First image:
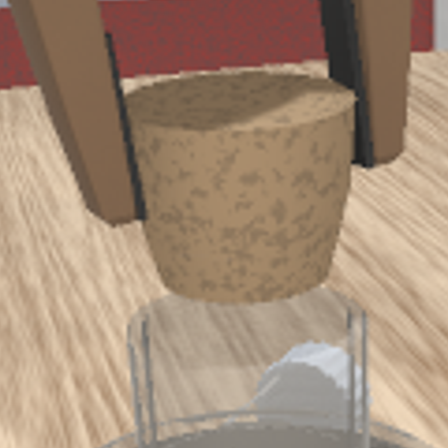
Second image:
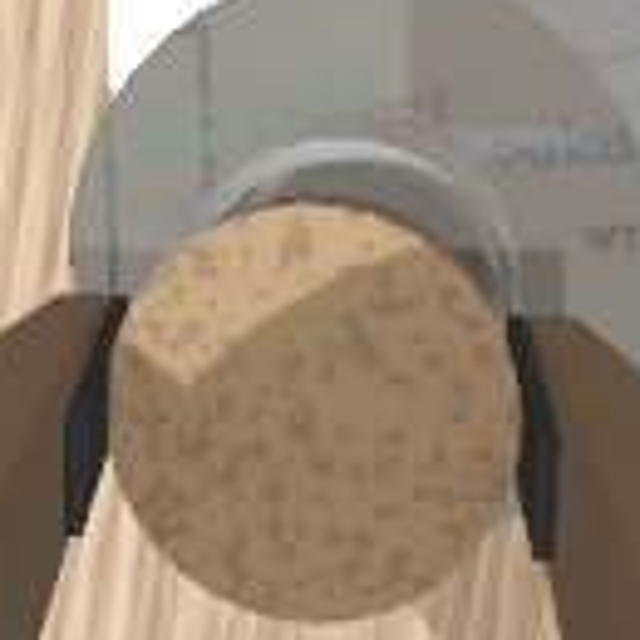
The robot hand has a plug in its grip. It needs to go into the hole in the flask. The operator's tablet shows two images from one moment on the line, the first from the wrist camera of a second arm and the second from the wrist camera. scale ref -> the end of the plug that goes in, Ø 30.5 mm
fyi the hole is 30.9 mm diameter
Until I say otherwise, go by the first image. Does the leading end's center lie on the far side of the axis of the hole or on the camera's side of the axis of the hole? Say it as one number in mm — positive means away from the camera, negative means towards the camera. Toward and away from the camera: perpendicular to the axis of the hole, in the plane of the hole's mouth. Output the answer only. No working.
0
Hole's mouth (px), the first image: (247,322)
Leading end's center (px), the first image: (245,272)
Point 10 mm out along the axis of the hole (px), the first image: (243,257)
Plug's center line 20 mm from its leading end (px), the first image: (237,133)
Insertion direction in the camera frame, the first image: [0.02, 0.87, 0.48]
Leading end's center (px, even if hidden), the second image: (334,339)
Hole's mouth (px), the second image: (341,320)
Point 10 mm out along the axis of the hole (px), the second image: (333,345)
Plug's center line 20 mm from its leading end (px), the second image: (315,398)
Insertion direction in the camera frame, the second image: [0.10, 0.00, 0.99]
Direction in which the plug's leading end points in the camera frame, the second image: [0.10, 0.00, 0.99]
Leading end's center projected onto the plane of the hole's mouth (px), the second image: (341,320)
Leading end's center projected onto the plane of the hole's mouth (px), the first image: (247,322)
